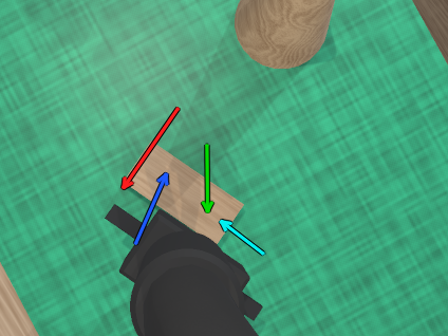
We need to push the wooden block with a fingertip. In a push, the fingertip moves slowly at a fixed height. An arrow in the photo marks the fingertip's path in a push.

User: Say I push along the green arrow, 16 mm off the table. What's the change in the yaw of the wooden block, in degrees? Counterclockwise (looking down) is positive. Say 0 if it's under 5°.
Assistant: -29
